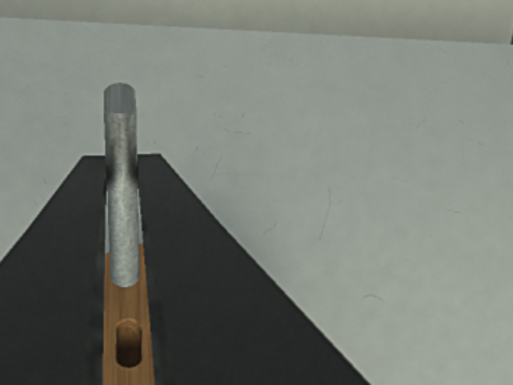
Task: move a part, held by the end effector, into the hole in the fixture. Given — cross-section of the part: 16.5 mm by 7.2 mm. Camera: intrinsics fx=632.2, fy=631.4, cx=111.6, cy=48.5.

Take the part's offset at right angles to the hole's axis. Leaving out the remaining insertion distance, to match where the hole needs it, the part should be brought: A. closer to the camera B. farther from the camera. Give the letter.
B

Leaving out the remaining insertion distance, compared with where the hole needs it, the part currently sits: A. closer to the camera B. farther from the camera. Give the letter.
A
